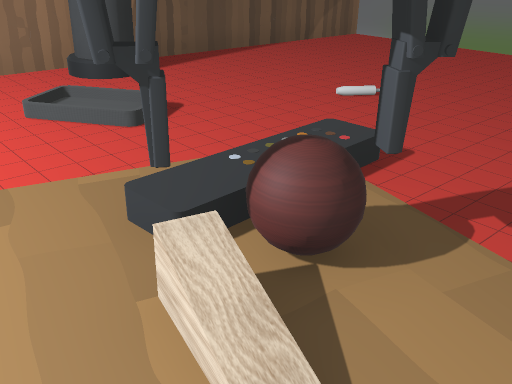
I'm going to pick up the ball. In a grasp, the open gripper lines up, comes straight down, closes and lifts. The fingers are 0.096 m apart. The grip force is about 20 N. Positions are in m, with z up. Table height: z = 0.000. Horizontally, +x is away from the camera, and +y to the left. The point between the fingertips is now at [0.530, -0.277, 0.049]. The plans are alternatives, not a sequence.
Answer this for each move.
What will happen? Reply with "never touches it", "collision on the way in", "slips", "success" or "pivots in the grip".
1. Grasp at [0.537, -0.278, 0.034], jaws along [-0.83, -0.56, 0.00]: success
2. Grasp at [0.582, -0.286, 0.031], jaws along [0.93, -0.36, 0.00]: collision on the way in
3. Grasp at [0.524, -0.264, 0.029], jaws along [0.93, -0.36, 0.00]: collision on the way in
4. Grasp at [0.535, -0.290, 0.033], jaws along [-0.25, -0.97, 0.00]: success
